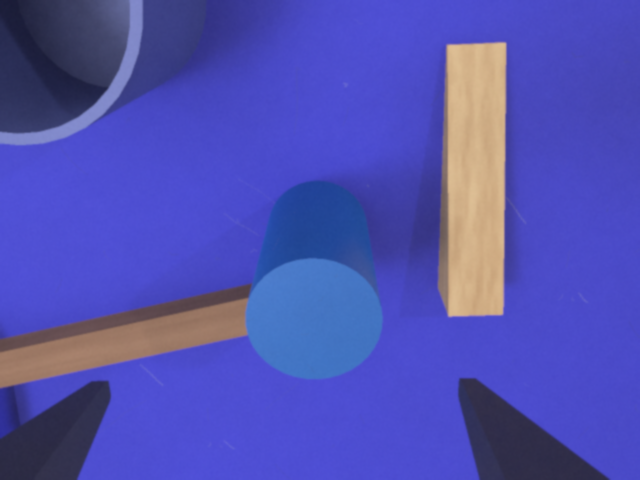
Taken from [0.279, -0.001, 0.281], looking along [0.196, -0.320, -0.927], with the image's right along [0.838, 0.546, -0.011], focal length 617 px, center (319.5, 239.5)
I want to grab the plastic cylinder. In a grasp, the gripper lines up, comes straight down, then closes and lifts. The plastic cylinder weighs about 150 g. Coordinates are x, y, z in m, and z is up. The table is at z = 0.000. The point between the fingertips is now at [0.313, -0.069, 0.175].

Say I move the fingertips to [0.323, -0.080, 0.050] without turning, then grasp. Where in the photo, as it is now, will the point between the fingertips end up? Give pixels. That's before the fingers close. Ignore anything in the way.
[309, 232]

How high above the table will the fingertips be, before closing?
0.050 m

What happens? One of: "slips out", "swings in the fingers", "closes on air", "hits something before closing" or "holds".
holds
